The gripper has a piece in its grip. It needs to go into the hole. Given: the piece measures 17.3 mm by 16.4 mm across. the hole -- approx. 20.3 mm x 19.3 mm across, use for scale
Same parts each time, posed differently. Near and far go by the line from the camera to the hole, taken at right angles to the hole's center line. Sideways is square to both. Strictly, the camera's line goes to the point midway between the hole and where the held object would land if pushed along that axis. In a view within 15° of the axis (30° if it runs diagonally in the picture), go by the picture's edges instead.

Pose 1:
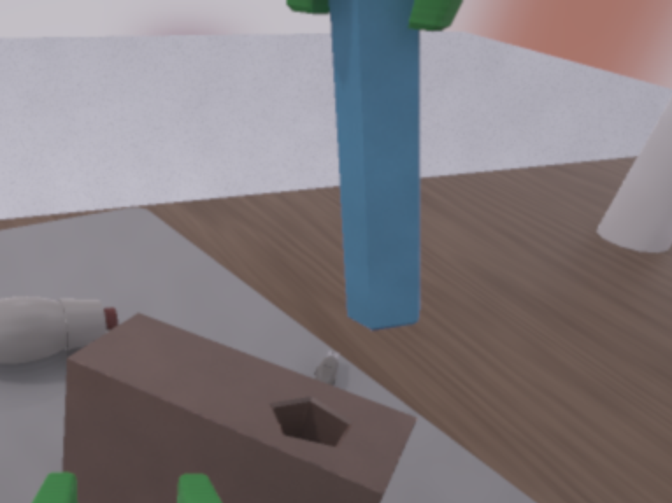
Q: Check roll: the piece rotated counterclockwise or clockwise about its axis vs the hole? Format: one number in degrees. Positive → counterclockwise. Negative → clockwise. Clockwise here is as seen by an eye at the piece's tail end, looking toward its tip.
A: 9
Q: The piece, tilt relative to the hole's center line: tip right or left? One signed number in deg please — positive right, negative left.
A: 20
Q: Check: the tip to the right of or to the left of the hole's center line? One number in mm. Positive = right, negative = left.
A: 8.8
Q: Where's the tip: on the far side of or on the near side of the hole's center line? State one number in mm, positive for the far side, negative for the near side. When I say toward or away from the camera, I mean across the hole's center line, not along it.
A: 11.9
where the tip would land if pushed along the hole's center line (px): (352, 408)

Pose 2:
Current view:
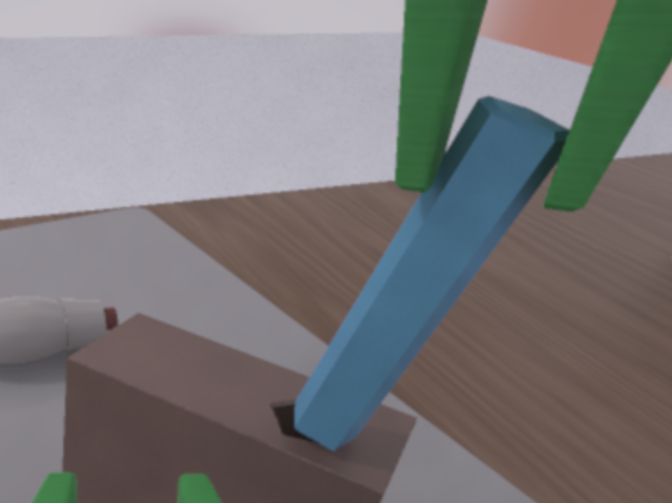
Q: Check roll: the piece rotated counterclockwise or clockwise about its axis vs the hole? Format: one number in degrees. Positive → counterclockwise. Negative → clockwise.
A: -16
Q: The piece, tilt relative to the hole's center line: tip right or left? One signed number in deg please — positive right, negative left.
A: -11
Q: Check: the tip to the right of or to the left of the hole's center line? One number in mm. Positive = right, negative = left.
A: 2.8
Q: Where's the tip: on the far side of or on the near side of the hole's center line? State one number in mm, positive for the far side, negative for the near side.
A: -5.3
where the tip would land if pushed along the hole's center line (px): (318, 434)

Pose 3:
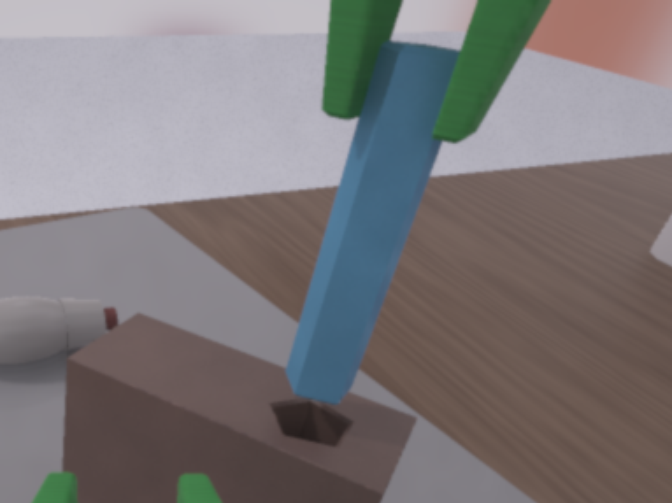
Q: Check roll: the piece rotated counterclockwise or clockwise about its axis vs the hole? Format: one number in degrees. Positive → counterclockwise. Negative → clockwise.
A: -3
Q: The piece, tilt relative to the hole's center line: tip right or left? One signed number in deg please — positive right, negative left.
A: 0
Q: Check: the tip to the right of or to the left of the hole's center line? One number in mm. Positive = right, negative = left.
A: -1.3
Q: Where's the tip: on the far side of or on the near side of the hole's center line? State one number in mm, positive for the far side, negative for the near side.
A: 3.8
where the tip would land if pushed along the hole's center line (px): (308, 411)

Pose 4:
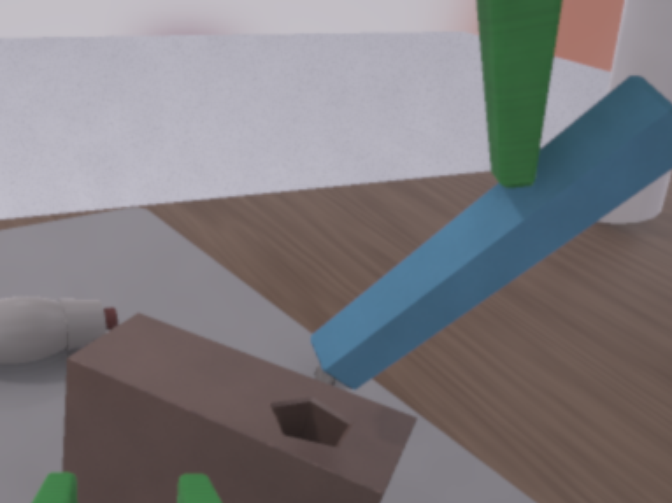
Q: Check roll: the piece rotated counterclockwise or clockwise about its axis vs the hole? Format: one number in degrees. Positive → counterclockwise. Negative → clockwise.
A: 14
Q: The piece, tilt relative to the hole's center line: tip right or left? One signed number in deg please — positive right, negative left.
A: -32
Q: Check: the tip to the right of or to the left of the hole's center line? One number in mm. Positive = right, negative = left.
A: 0.5
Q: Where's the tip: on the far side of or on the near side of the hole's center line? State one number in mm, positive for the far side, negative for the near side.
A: 5.2
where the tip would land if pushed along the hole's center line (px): (316, 410)

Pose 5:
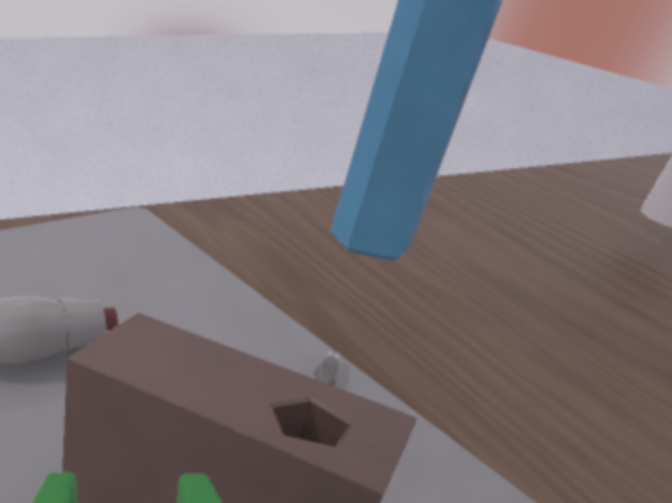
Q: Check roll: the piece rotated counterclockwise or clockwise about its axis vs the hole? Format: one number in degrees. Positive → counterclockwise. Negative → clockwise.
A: 0
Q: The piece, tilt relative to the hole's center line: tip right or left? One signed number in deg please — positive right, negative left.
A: 0
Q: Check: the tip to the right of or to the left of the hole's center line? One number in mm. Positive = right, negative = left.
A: 0.0
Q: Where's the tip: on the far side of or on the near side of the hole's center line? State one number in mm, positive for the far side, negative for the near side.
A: 0.0
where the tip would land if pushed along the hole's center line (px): (311, 420)

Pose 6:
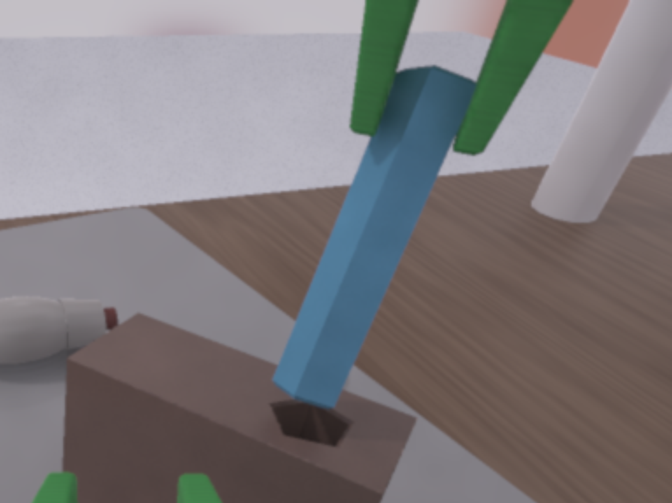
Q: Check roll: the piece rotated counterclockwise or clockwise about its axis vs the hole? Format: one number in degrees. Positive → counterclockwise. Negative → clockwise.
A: 11
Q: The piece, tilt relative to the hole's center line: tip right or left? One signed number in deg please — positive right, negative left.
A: -5
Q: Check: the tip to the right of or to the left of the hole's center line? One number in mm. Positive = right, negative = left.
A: -3.5
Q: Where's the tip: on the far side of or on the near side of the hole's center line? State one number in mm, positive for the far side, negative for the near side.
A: 0.8
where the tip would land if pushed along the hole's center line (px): (298, 414)
